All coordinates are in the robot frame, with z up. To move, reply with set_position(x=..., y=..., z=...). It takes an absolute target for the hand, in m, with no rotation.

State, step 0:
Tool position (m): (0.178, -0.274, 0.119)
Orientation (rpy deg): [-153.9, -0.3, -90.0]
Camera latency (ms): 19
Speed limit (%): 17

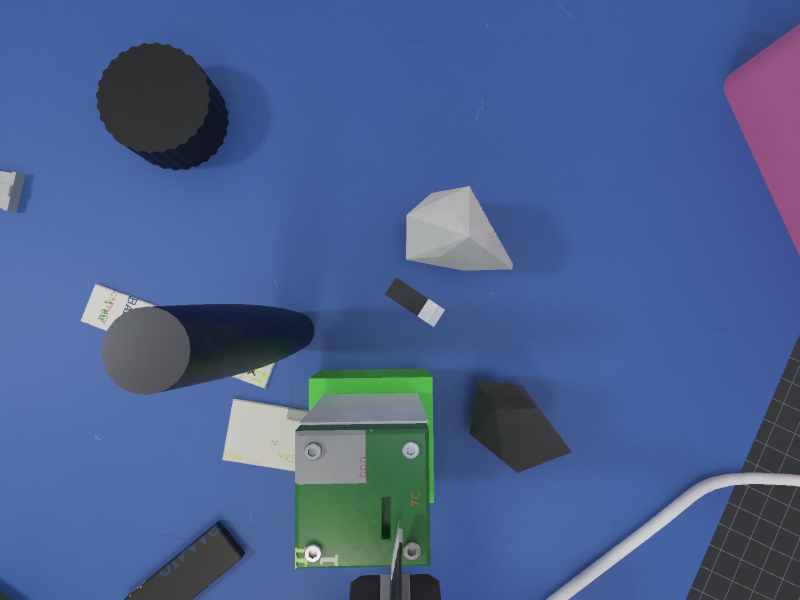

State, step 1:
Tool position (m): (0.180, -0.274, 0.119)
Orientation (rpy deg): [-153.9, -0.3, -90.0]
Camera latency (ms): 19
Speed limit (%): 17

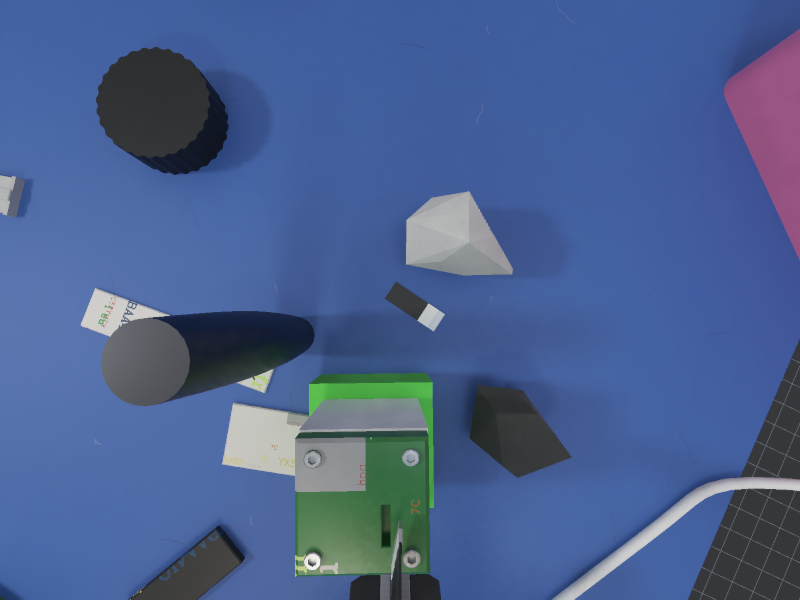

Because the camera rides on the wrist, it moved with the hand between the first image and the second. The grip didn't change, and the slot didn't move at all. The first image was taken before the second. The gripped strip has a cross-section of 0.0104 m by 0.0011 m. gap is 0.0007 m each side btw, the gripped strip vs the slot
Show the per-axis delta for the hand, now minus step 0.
(0.002, 0.000, 0.000)
